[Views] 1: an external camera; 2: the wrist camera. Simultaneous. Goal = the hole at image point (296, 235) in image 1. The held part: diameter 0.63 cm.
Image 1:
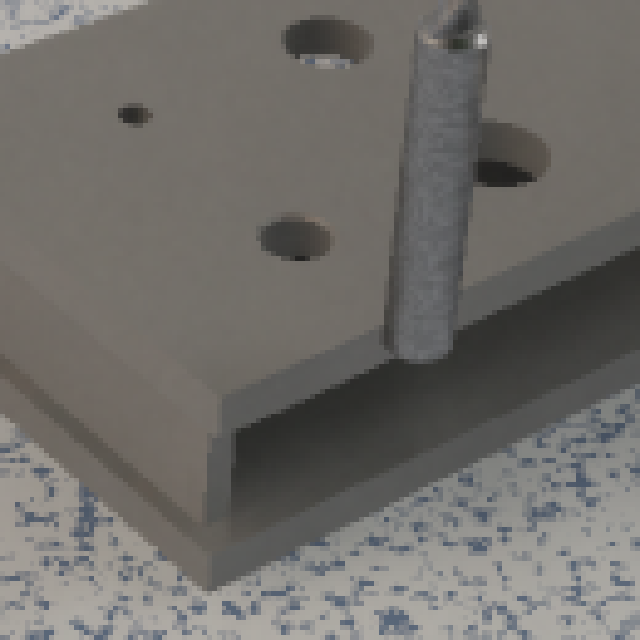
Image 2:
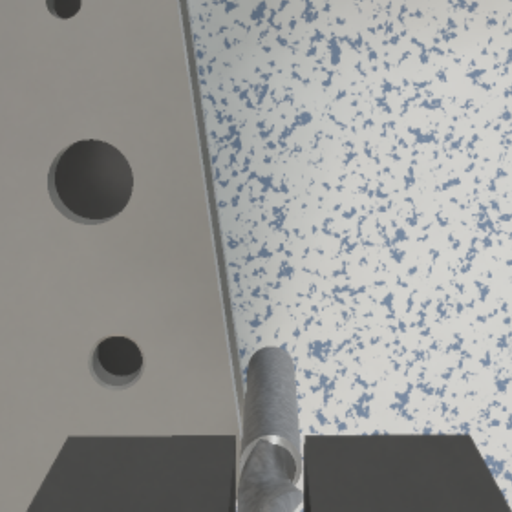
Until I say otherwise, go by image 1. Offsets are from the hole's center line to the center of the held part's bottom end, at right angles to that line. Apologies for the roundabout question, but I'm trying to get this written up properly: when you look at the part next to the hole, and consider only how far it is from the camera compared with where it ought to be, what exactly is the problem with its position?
It's too close to the camera

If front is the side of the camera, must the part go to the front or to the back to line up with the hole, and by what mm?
To the back, 17.3 mm.

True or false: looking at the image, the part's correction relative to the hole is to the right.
False

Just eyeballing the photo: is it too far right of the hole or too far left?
It's too far right.

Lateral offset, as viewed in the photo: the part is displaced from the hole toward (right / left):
Right
